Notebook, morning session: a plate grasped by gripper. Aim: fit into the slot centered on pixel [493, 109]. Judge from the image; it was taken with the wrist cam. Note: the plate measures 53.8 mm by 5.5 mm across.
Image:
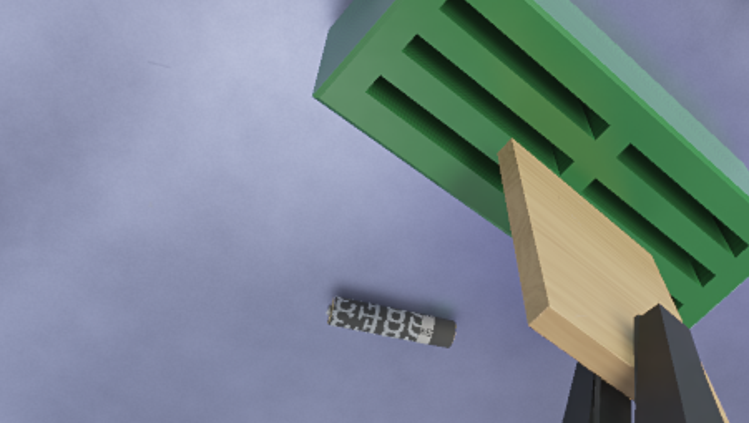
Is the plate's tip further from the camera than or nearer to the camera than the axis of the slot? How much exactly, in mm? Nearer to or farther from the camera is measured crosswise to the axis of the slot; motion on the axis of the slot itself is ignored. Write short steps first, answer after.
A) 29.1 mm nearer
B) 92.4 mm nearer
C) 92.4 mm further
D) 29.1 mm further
Leading end at (578, 206), slot at (493, 109)
Gap along the axis ≈ 10.1 mm
Pushed straight in, it lands at (572, 188)
Its miss has a component of 95.9 px further from the camera
Scale that way ≈ 3.3 px/mm
Offset = 95.9 / 3.3 = 29.1 mm
Answer: D
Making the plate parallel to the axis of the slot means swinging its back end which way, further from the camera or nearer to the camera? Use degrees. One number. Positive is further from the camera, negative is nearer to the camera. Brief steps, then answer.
If it were straight, the plate would be seen about 31° from end-on
It's seen about 26° from end-on
Its back end leans 31 - 26 = 5° nearer to the camera, so its leading end points further from the camera
Answer: 5
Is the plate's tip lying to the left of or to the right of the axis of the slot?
Right
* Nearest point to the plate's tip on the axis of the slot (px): (495, 125)
